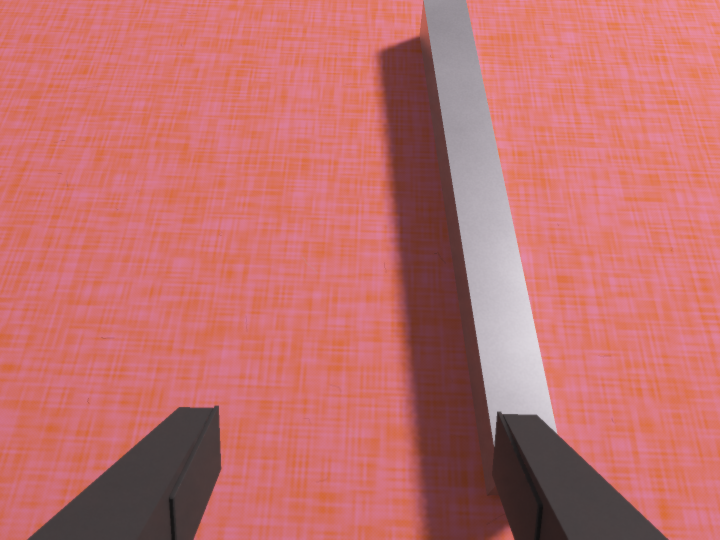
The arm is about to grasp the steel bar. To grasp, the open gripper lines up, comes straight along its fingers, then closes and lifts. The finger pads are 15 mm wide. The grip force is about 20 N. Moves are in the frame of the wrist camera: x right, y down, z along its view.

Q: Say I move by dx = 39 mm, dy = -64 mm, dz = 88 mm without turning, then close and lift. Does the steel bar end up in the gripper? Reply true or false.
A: true

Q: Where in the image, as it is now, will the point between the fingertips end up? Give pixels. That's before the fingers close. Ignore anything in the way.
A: [467, 193]

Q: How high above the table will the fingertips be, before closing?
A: 13 mm
